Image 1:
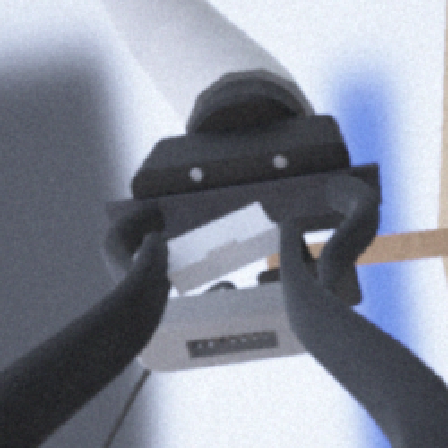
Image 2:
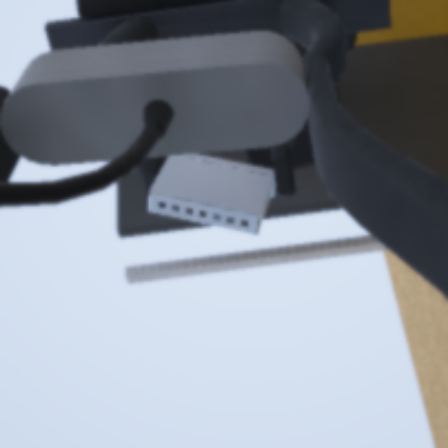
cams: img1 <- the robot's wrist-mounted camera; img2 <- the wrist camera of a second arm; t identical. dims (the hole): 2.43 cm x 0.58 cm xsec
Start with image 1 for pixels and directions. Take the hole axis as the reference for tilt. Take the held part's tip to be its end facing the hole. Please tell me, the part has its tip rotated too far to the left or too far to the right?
Too far to the left.
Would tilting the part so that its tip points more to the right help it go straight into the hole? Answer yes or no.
yes
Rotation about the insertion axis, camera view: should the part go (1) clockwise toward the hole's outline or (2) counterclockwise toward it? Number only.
1
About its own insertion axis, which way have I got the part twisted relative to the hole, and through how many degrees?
Counterclockwise, through 11 degrees.
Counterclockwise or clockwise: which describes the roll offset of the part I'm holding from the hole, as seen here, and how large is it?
Counterclockwise, 11°.
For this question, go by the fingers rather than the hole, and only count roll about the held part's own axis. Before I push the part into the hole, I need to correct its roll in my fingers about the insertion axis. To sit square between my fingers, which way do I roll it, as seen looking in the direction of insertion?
Clockwise
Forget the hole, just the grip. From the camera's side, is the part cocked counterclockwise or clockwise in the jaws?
counterclockwise
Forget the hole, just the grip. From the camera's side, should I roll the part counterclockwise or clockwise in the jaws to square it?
clockwise
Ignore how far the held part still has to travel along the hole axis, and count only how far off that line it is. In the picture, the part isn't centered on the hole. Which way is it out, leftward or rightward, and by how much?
Leftward, 8.6 mm
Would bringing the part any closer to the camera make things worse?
Yes
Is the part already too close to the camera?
Yes
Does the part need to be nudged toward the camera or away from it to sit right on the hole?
Away from it
